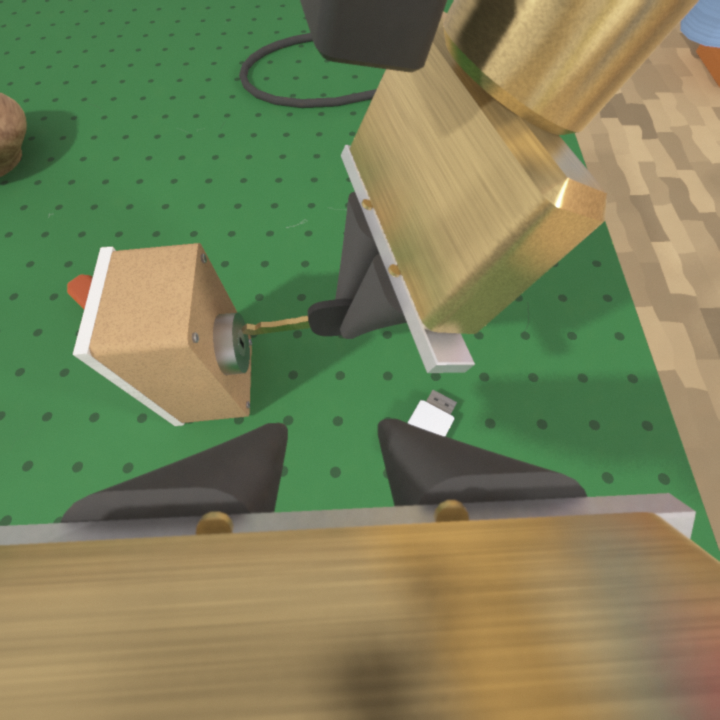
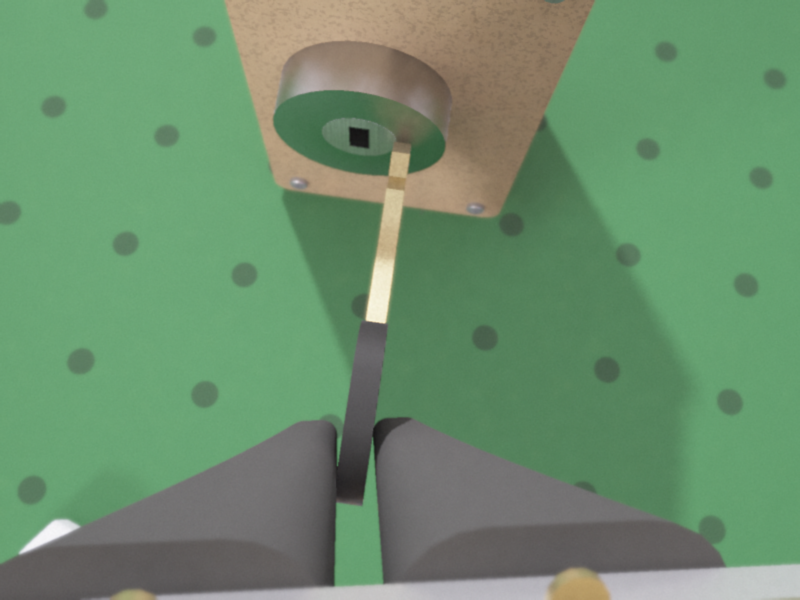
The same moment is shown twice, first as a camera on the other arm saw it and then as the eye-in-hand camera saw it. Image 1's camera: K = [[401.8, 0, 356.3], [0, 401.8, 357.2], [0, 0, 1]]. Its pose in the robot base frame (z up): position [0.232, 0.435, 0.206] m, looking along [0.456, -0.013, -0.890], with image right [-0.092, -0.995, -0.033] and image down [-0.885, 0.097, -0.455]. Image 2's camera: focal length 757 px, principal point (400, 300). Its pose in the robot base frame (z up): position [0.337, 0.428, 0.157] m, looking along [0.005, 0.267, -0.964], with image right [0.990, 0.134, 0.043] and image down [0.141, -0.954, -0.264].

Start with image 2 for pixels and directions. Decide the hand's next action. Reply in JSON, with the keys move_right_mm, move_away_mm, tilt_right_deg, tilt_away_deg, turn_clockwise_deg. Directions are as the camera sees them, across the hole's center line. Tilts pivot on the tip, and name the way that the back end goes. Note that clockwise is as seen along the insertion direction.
{"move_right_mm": -7.1, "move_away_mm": 0.1, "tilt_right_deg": 0, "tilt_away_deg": 3, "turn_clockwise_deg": 0}
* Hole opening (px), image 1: (241, 343)
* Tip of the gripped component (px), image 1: (242, 330)
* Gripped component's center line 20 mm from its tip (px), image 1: (284, 325)
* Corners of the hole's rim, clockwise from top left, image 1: (239, 336), (243, 343), (243, 349), (239, 342)
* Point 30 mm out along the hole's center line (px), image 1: (306, 336)
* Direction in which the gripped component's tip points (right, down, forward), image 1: [-0.99, 0.12, 0.03]
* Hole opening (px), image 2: (359, 137)
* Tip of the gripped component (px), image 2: (402, 145)
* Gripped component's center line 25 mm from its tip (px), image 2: (380, 289)
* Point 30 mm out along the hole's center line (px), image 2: (330, 315)
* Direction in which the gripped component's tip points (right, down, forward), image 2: [0.13, -0.94, 0.32]
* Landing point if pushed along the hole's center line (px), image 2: (402, 144)
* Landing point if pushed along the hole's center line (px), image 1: (242, 330)
